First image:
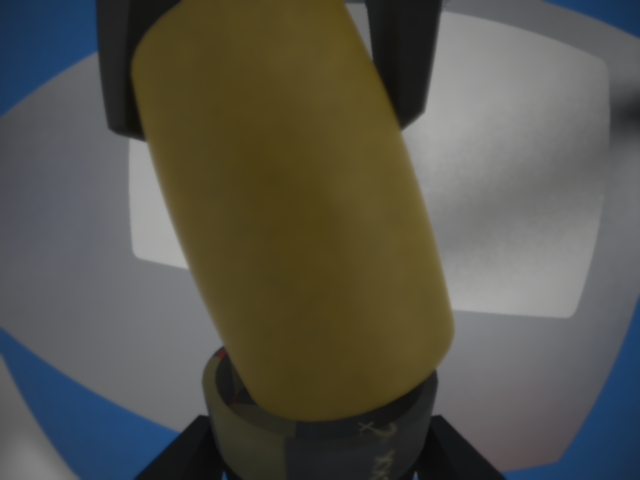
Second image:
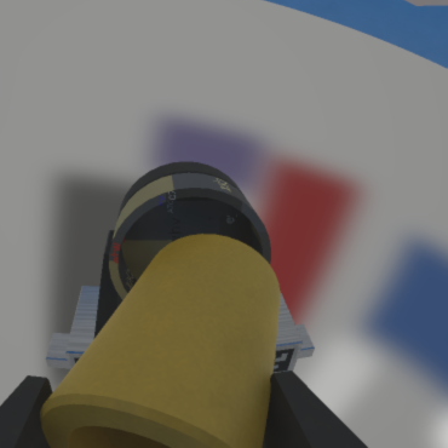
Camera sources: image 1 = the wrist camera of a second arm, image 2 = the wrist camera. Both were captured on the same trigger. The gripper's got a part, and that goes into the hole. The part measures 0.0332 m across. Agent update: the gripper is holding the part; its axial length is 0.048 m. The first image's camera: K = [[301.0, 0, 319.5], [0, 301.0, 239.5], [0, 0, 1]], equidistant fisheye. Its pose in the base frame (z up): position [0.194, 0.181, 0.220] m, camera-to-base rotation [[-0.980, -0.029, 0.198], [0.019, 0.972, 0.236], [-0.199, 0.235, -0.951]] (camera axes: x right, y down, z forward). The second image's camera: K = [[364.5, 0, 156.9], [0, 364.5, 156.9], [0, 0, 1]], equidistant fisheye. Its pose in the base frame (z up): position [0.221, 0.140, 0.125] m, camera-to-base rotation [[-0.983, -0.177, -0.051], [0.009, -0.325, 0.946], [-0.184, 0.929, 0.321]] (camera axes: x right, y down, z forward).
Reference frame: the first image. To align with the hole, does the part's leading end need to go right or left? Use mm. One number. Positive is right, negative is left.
-4.4
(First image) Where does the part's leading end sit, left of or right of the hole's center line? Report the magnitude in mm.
right, 4.4 mm
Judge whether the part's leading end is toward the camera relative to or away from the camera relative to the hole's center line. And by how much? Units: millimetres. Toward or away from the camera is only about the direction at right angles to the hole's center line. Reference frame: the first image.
toward, 4.3 mm
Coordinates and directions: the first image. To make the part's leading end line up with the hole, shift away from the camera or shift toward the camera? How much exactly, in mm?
away, 4.3 mm
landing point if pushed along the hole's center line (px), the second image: (207, 279)
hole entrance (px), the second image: (191, 265)
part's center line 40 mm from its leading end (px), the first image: (256, 91)
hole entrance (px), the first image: (319, 366)
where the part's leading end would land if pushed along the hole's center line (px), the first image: (345, 380)
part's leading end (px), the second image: (211, 295)
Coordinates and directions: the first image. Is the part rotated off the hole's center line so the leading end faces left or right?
right
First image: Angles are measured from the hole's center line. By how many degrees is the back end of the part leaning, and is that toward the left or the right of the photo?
19°, toward the left.
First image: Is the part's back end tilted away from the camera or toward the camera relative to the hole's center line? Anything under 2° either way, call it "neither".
neither
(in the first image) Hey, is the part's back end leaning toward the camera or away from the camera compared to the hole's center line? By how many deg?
toward, 1°
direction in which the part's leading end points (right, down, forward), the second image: [0.33, -0.23, 0.92]
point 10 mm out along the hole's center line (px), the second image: (195, 287)
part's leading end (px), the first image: (347, 343)
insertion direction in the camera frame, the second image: [-0.01, -0.23, 0.97]
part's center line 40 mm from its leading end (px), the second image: (156, 429)
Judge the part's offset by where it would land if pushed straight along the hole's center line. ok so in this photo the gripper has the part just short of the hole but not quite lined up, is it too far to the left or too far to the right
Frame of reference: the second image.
too far to the right
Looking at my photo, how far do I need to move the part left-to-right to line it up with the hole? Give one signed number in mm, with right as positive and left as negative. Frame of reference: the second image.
-3.1 mm
